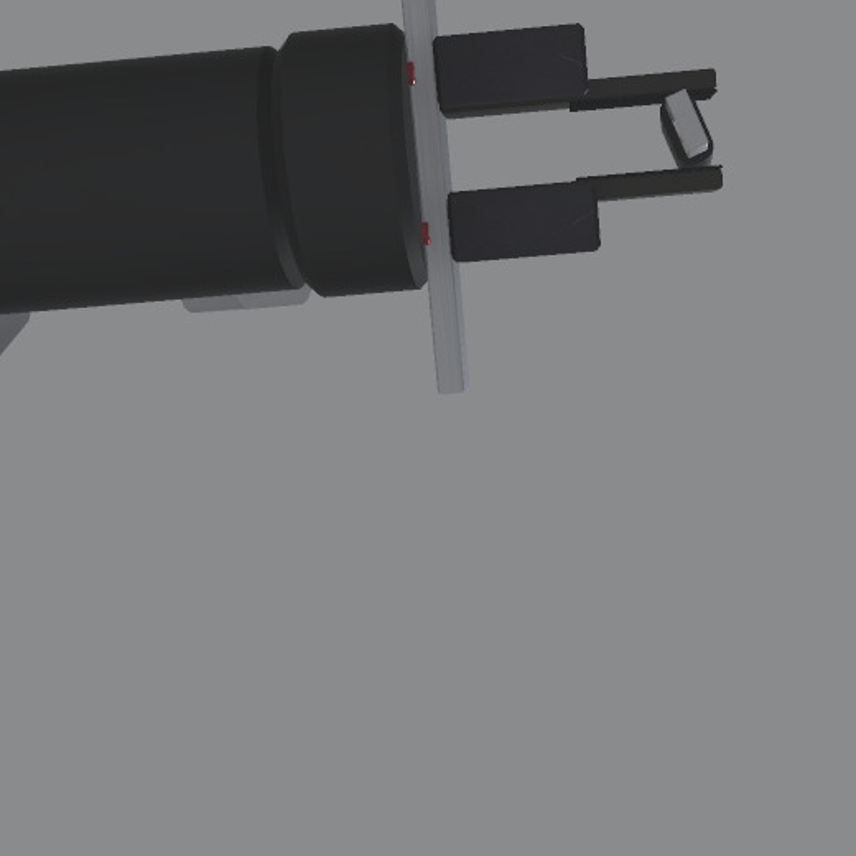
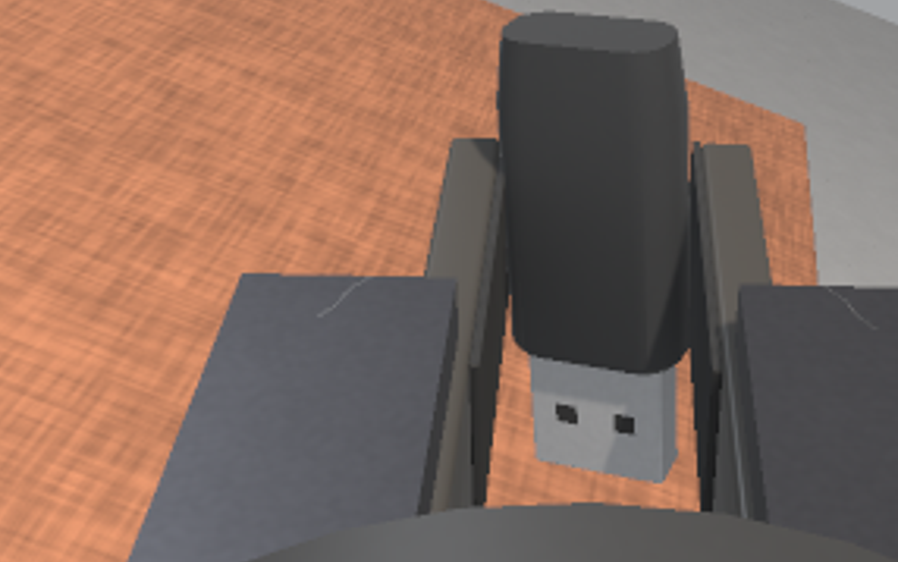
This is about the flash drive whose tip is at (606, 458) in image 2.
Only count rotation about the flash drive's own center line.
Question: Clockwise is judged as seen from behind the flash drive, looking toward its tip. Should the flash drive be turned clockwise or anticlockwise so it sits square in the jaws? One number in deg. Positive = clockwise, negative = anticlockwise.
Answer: -20
